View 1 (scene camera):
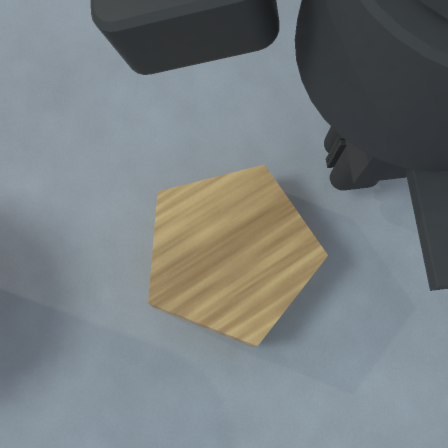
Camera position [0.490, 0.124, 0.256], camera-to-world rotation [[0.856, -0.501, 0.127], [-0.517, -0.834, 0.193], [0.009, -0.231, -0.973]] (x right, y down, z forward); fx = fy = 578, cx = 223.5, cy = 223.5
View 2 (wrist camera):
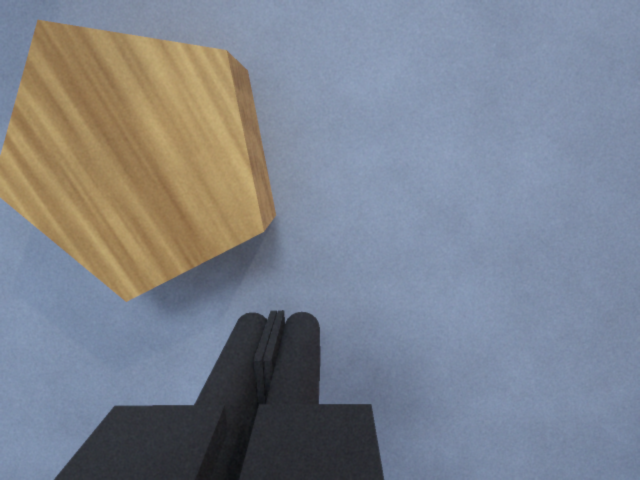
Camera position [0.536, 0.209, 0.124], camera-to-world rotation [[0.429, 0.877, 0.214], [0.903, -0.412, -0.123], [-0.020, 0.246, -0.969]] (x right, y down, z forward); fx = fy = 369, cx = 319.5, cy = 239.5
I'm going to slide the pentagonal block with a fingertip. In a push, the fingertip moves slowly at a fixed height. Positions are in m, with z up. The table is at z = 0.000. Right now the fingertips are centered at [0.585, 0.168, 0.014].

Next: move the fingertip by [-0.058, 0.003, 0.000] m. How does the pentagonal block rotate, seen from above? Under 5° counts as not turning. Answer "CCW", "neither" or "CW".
CCW

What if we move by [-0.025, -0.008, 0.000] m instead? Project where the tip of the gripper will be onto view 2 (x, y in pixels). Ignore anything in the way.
[222, 286]

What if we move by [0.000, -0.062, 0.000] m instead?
[123, 406]
